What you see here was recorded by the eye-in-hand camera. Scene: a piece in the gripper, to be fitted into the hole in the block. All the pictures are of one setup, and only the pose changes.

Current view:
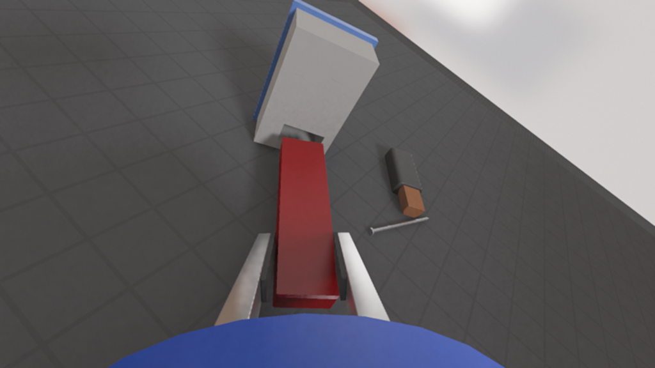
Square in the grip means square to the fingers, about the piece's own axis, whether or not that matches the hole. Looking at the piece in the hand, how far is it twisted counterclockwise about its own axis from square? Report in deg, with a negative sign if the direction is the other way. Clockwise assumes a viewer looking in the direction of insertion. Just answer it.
-12

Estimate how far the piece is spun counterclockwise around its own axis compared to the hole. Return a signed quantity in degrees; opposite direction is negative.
10

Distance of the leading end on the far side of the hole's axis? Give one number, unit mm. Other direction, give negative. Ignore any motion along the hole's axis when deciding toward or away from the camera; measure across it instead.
-1.9

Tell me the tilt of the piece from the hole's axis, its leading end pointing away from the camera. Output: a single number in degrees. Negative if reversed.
1

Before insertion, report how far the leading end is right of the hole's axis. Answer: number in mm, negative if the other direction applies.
0.3
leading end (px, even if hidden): (301, 146)
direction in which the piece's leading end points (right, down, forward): [-0.08, -0.73, 0.68]

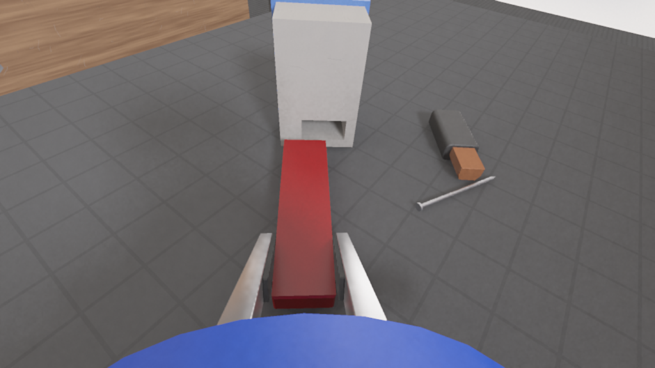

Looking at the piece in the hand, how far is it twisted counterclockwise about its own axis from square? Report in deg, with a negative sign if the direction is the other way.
0

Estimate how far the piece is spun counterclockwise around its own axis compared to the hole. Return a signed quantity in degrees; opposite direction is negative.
0

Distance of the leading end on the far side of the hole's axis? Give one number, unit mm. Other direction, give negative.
4.9

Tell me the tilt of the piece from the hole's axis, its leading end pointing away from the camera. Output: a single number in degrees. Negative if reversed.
-1

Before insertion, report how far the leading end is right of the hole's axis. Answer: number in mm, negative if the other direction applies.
-10.7
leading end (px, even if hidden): (305, 146)
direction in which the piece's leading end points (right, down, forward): [-0.05, -0.74, 0.67]

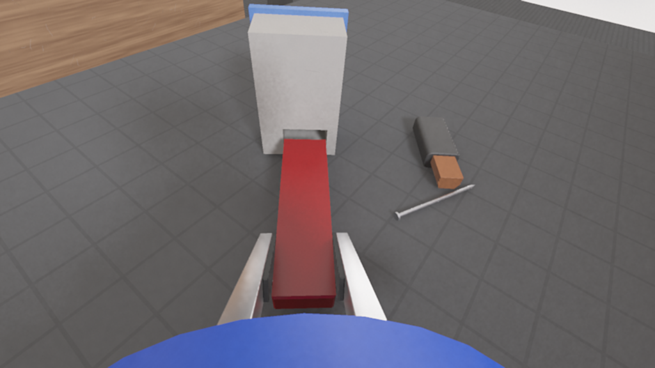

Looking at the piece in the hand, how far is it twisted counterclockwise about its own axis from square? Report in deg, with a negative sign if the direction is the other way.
0

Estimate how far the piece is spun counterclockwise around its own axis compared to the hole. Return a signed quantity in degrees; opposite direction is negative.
0

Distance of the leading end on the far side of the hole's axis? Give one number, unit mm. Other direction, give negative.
0.0

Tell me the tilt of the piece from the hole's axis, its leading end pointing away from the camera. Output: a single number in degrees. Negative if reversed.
0

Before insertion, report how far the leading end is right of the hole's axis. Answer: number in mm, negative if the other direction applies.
0.0
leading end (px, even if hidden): (305, 146)
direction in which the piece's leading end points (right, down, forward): [-0.05, -0.74, 0.67]

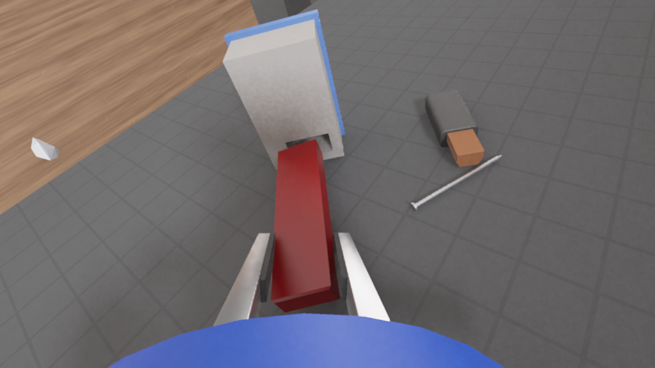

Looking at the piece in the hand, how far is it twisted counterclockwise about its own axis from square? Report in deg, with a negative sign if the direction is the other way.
23

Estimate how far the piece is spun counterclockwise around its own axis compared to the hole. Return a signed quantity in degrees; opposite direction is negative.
7

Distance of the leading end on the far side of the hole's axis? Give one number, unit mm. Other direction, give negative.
1.2

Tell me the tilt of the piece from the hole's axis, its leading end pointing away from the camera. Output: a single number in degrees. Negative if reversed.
2

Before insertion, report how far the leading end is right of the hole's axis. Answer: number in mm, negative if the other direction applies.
-5.4
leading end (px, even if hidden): (300, 151)
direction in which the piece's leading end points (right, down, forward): [-0.09, -0.69, 0.71]

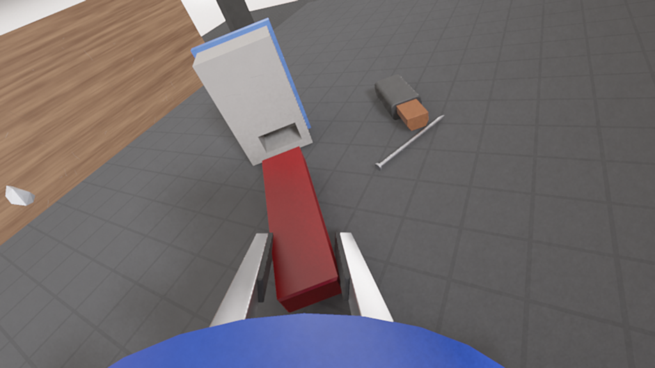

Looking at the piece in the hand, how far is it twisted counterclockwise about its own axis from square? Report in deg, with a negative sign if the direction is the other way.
20

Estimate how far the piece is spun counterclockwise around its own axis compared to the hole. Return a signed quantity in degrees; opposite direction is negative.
0

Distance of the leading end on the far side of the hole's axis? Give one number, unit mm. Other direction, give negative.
0.1

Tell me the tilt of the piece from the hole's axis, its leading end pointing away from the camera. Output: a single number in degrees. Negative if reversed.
0

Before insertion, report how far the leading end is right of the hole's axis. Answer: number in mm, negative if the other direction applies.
-0.6
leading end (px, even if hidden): (284, 159)
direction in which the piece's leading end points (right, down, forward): [-0.23, -0.62, 0.75]

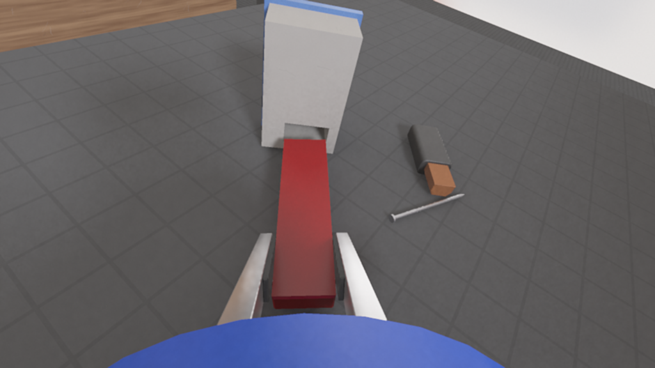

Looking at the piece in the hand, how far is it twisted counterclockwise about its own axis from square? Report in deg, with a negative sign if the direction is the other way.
0

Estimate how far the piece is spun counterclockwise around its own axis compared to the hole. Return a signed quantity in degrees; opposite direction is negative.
7

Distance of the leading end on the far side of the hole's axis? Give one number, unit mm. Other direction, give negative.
1.9

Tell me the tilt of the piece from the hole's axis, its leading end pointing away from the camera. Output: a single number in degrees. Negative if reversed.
0

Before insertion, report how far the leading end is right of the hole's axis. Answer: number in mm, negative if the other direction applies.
-0.4
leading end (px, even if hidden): (305, 146)
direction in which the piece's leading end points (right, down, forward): [-0.05, -0.74, 0.67]

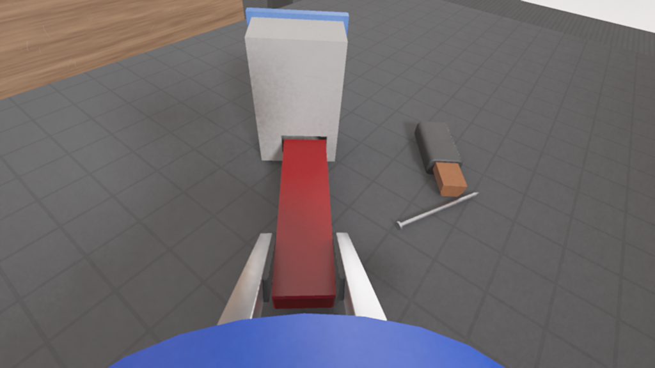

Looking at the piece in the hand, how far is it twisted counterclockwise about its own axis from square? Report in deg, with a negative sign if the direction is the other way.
0

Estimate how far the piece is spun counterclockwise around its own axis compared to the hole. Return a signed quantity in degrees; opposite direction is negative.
0

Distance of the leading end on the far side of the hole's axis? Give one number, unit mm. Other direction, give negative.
0.6

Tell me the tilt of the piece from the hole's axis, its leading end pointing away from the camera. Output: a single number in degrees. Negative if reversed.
0

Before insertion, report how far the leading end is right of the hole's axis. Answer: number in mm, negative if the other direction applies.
0.5
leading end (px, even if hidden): (305, 146)
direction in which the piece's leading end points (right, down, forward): [-0.05, -0.74, 0.67]

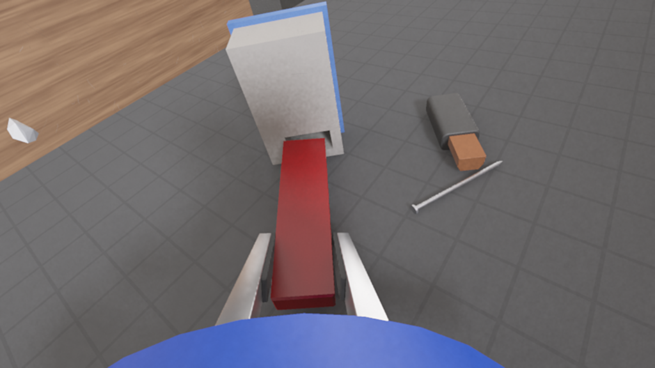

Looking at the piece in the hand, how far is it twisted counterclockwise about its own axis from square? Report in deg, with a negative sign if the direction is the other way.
7

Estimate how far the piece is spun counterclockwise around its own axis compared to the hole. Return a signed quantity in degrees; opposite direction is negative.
-5

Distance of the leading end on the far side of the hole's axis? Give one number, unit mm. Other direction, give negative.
1.3

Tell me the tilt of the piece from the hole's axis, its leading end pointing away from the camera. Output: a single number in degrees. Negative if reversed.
0

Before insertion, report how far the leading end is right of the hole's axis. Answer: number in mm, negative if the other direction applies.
-2.5
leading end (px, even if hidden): (305, 146)
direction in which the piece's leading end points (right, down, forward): [-0.05, -0.74, 0.67]
